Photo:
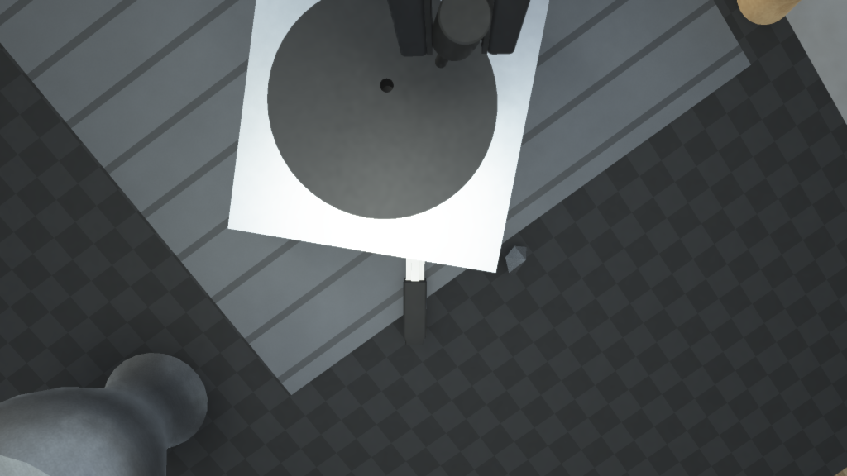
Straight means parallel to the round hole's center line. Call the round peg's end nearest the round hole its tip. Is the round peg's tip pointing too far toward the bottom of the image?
No
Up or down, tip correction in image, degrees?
Down 2°
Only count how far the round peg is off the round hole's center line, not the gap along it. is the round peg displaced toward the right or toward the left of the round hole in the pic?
toward the right
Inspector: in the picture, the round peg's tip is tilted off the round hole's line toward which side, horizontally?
Left
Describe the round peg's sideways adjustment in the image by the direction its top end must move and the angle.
Left, 3°
